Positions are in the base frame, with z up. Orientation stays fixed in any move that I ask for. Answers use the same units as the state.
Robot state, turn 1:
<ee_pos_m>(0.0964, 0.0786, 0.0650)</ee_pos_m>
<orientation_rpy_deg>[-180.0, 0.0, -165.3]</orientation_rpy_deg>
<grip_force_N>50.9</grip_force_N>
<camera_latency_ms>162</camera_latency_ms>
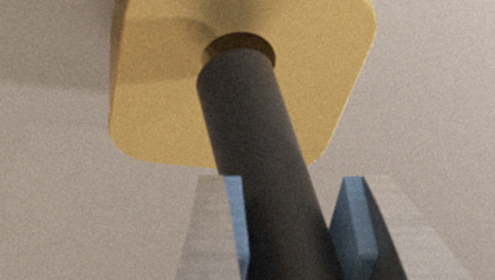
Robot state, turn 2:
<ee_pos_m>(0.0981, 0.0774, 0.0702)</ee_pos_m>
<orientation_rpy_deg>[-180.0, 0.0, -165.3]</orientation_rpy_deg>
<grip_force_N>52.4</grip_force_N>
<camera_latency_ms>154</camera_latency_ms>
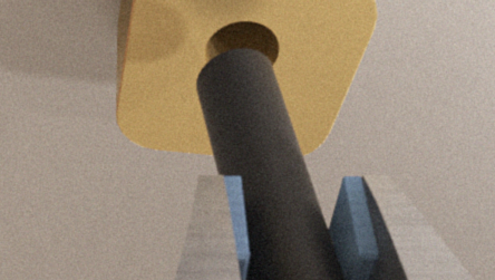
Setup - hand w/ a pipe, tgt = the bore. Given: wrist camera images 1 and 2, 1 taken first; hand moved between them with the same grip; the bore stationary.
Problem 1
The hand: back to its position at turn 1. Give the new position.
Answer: (0.0964, 0.0786, 0.0650)
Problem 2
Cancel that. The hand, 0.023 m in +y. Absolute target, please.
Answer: (0.0981, 0.1004, 0.0702)
